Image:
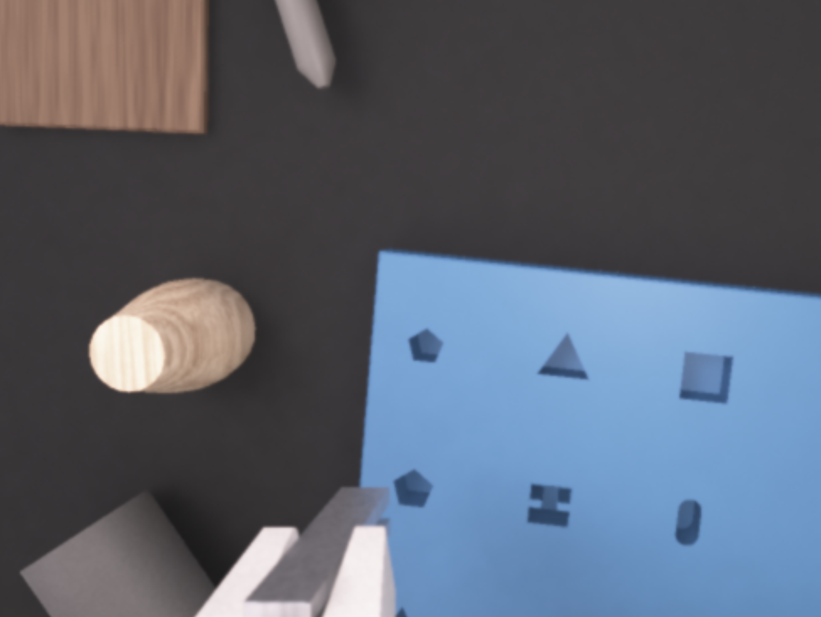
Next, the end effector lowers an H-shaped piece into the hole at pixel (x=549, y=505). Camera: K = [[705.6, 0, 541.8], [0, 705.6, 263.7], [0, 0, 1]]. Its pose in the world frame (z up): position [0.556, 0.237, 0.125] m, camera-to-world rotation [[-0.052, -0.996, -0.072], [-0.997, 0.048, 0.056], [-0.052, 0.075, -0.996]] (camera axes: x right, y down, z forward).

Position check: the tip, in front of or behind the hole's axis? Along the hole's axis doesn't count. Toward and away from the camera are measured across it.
in front

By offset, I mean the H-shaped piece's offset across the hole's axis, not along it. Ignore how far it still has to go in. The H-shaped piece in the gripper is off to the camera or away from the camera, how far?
To the camera, 3.7 mm.

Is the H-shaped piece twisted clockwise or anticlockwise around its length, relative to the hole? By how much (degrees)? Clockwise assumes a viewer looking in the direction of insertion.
anticlockwise, 6 degrees

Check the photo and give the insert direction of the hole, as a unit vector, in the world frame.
[0.00, 0.00, -1.00]

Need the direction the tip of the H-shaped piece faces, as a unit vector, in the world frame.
[0.00, 0.00, -1.00]

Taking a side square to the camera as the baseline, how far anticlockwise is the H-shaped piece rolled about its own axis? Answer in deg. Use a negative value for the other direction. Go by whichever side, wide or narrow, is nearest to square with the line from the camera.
36

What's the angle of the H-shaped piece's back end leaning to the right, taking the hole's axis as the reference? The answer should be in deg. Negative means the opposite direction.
0

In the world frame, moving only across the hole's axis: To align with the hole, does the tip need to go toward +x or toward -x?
-x

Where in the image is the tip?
[366, 510]

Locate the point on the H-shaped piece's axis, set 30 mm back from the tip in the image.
[292, 614]

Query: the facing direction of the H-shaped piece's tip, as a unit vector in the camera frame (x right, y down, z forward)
[0.05, -0.08, 1.00]

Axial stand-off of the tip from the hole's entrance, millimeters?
36.5 mm

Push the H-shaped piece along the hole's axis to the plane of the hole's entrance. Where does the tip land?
[417, 438]
